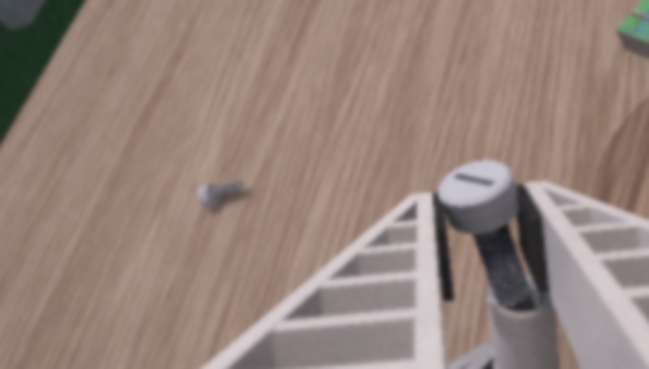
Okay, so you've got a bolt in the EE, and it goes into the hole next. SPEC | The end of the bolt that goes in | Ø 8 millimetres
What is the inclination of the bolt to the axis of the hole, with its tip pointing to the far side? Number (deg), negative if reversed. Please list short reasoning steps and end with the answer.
Tip at [512, 293]
20 mm back along its center line: [486, 217]
If it were straight, that would be at [506, 213]
The difference has a component of 1.4 px to the near side
At about 2.68 px/mm, that's 1.4 / 2.68 = 0.5 mm
Its tail end leans asin(0.5 / 20) = 1° that way, so its tip points to the far side
So: 1
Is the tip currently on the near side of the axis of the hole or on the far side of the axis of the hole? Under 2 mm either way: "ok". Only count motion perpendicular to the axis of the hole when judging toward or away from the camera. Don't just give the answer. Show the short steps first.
Tip at [512, 293], hole at [521, 295]
Gap along the axis ≈ 0.9 mm
Pushed straight in, it lands at [512, 297]
Its miss has a component of 0.9 px to the near side
Scale that way ≈ 2.97 px/mm
Offset = 0.9 / 2.97 = 0.3 mm
So: ok
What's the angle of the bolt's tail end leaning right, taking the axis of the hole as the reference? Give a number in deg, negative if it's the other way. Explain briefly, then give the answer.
Tip at [512, 293]
20 mm back along its center line: [486, 217]
If it were straight, that would be at [506, 213]
The difference has a component of 19.8 px left
At about 4.95 px/mm, that's 19.8 / 4.95 = 4.0 mm
Its tail end leans asin(4.0 / 20) = 12° that way, so its tip points right
So: -12
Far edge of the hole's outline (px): [520, 283]
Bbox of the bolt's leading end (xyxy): [494, 281, 529, 306]
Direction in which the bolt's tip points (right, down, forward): [0.32, 0.87, 0.37]
